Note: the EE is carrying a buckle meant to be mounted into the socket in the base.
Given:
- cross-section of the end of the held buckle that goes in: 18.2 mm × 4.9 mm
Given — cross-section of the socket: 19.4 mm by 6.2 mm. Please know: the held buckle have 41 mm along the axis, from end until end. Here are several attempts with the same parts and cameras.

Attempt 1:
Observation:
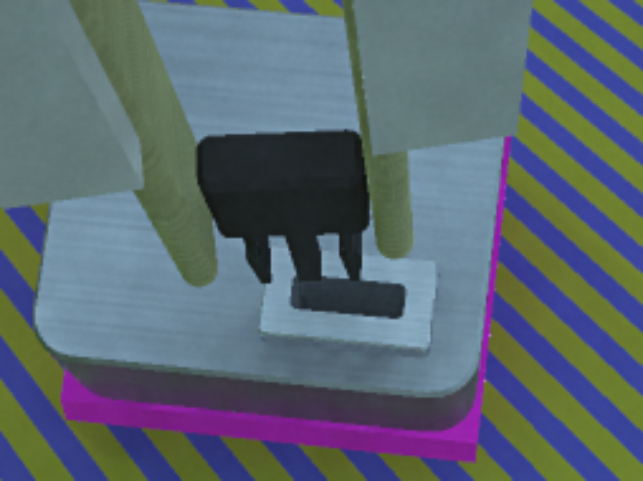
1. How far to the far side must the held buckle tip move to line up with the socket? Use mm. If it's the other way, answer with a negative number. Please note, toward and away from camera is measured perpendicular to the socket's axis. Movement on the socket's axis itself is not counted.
-3.3
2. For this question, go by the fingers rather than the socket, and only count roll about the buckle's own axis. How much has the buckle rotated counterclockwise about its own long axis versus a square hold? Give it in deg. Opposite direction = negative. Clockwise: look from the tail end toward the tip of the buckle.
-6

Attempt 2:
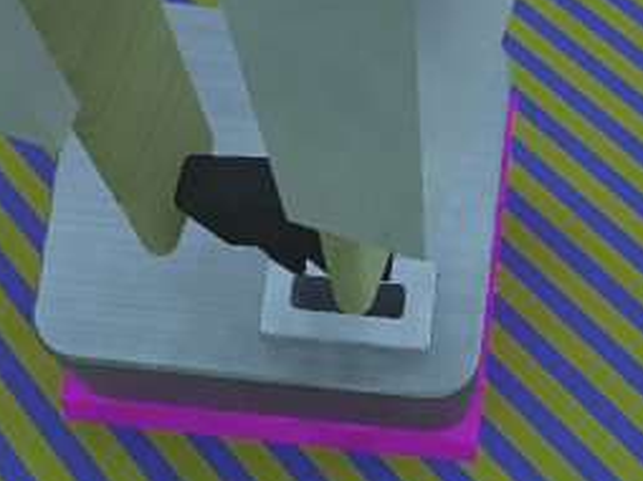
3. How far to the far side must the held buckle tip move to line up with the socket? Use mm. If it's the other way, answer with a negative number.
-2.1
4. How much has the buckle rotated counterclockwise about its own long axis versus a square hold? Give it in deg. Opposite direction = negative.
+11

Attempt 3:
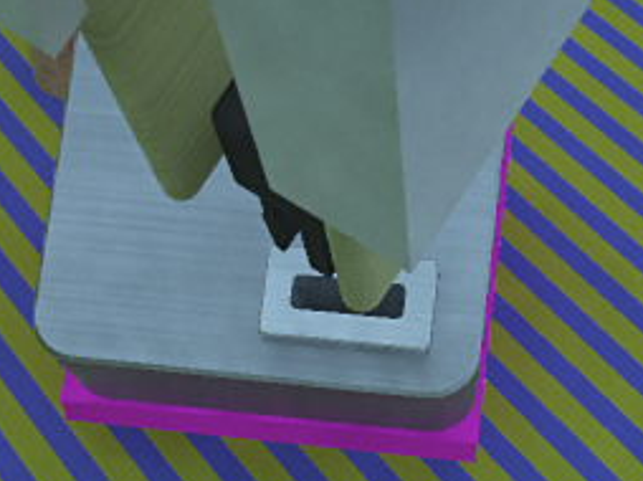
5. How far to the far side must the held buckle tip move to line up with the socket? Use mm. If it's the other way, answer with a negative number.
+3.3
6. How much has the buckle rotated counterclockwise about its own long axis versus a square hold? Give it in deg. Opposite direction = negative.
0

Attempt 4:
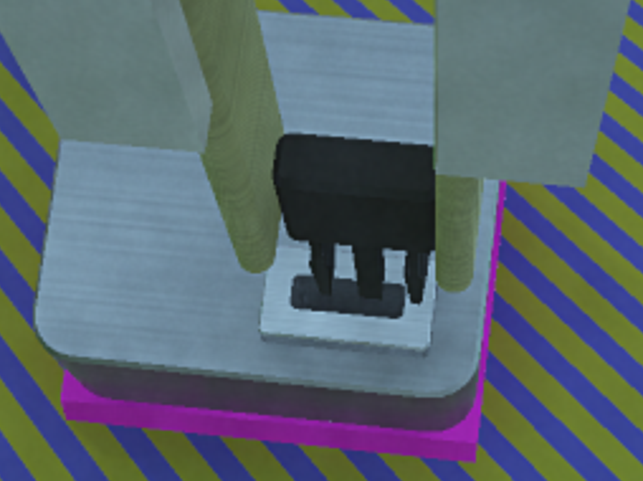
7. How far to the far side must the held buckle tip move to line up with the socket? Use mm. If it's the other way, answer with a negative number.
+2.6
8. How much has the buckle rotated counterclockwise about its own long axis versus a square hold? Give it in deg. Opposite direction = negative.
0

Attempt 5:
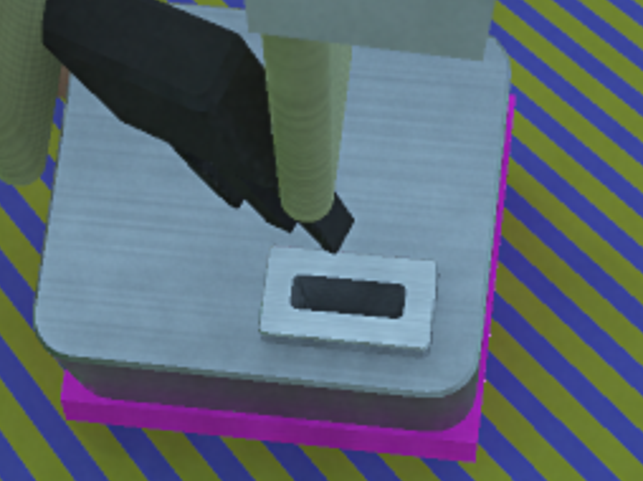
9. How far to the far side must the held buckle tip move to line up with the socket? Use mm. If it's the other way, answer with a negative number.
+9.9
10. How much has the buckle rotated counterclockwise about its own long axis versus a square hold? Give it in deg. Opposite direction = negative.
-23

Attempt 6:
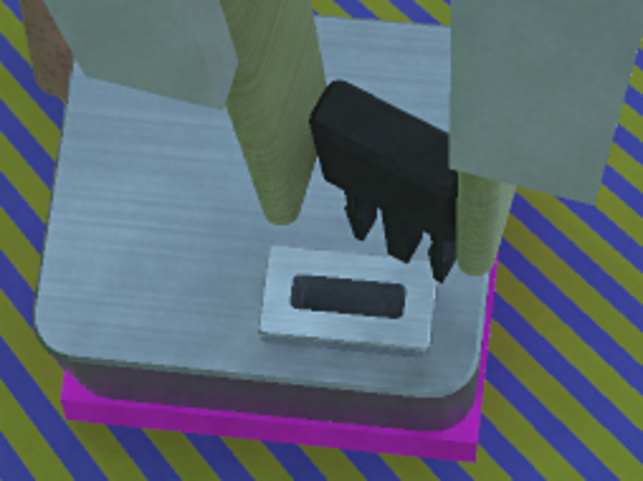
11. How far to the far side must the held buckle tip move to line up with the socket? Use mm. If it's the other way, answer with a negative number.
-2.6
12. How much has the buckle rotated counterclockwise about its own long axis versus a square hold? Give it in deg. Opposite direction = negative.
-13

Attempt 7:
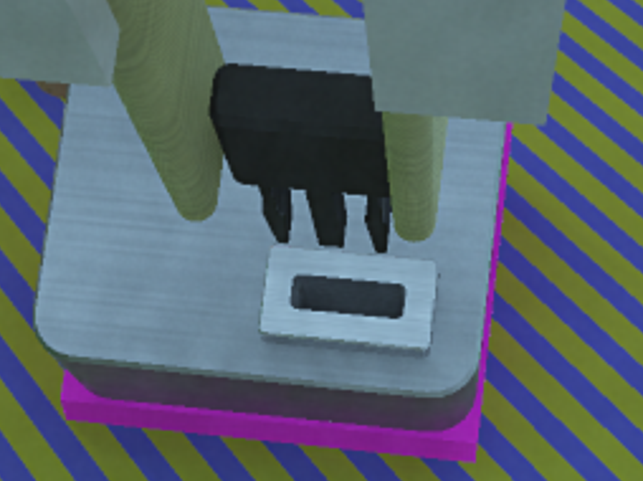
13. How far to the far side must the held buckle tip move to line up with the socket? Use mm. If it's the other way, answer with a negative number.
0.0
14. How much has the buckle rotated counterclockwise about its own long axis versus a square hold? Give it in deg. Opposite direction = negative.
0
